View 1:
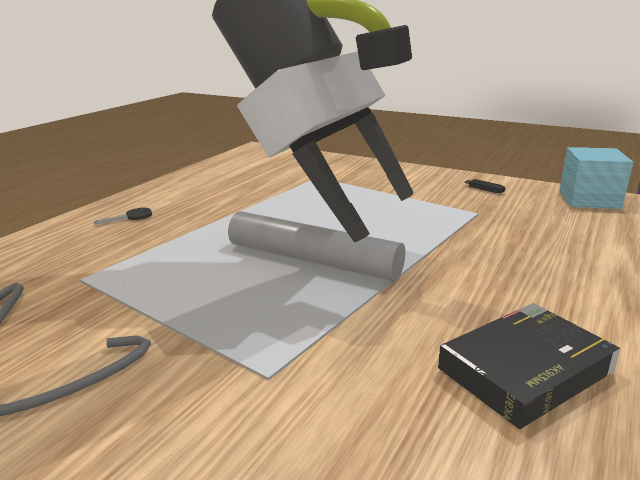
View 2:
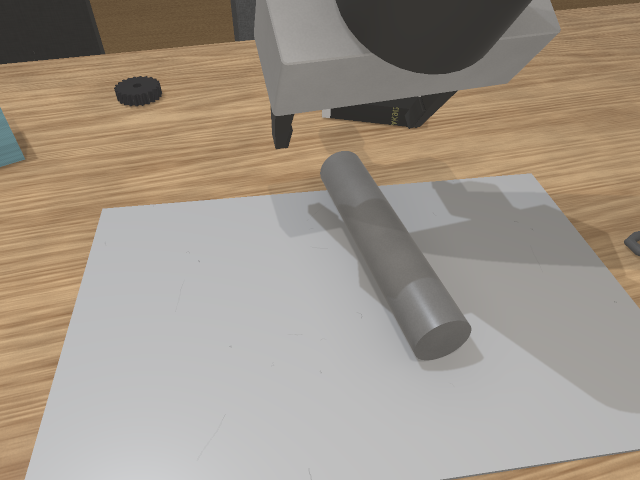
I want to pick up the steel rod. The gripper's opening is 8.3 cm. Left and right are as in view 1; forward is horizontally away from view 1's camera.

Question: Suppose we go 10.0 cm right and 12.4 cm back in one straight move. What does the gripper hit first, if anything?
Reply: Nothing
